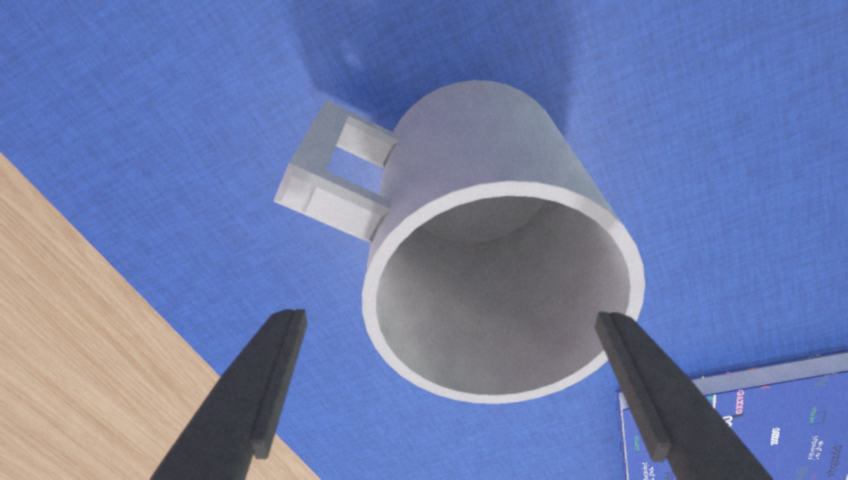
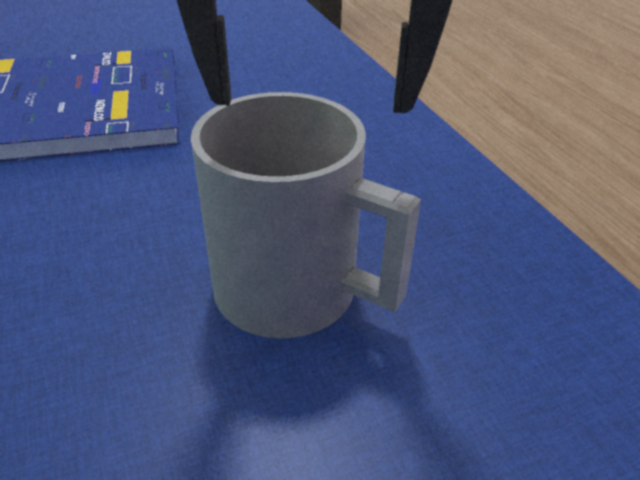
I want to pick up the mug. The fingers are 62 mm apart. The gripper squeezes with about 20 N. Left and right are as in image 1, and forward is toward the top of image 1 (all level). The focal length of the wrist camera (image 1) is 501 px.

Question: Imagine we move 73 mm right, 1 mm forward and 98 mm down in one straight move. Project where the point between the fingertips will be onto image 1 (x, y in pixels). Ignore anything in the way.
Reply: (631, 145)

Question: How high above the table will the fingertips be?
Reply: 11 mm

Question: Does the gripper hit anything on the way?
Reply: Yes.

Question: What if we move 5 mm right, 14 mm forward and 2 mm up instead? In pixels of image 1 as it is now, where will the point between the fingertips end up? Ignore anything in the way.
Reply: (481, 271)

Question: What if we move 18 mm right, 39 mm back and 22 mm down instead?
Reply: (504, 370)

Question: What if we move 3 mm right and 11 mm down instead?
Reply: (460, 287)

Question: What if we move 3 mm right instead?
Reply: (466, 317)

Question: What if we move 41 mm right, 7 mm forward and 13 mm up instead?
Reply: (674, 334)

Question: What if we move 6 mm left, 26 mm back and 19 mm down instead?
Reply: (422, 344)

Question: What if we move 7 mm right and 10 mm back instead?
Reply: (479, 351)
